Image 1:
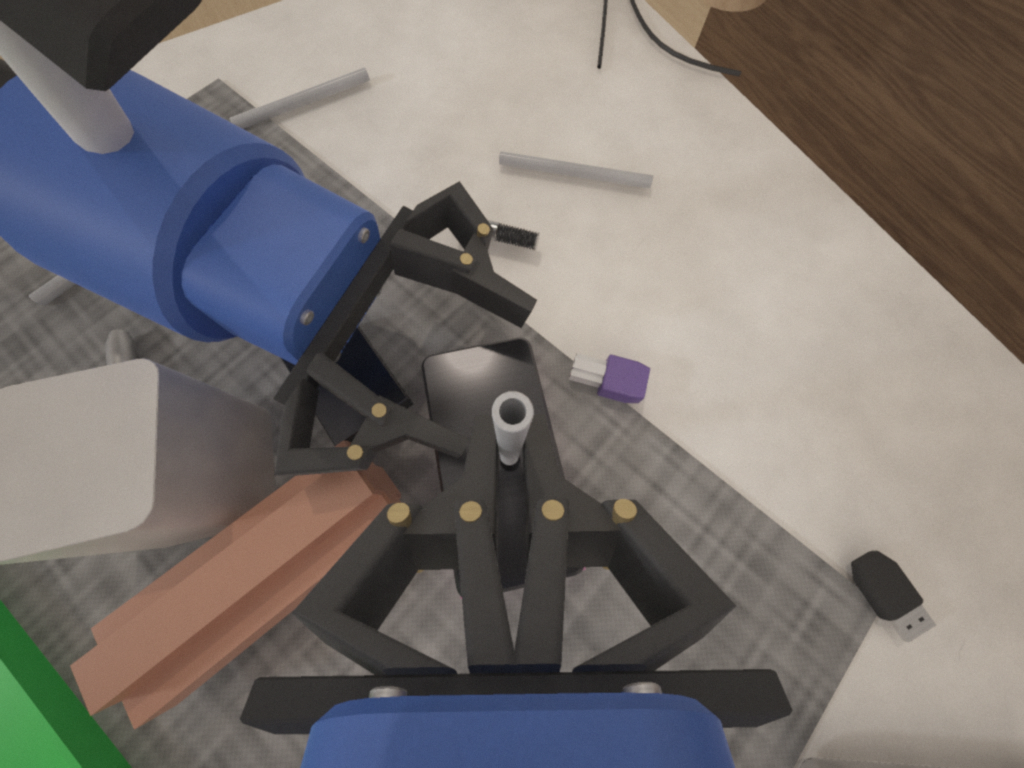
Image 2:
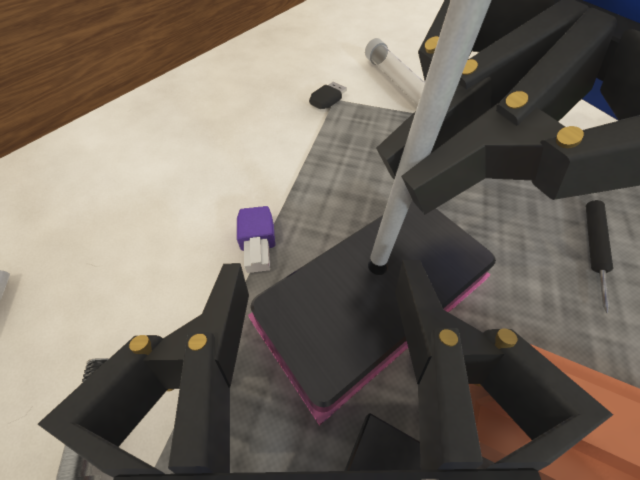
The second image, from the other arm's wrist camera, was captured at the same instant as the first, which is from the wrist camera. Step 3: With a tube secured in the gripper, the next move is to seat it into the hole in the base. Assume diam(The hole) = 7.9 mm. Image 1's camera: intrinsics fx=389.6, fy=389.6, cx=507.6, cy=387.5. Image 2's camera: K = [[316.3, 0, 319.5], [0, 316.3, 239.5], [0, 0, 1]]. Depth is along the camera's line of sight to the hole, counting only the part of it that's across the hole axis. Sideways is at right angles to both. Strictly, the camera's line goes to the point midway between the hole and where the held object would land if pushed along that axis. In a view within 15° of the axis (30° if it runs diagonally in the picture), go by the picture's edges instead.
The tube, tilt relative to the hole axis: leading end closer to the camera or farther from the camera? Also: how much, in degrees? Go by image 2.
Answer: Closer, 3°
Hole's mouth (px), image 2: (377, 266)
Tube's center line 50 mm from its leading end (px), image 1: (510, 440)
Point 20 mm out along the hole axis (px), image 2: (386, 239)
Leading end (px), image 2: (379, 258)
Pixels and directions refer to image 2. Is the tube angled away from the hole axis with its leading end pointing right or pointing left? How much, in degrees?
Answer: Left, 2°
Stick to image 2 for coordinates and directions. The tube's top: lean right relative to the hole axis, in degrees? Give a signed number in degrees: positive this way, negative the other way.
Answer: +2
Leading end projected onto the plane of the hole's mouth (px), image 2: (376, 267)
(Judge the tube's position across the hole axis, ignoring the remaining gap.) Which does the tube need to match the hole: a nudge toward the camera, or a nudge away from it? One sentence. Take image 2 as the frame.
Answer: It needs a nudge away from the camera.
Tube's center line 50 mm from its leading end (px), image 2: (413, 161)
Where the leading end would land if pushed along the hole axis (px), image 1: (509, 458)
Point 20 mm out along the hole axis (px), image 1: (509, 454)
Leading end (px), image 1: (509, 455)
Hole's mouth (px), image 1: (510, 460)
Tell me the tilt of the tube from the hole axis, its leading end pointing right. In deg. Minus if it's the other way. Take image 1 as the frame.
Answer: -1
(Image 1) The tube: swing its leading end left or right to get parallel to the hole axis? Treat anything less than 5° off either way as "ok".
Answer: ok
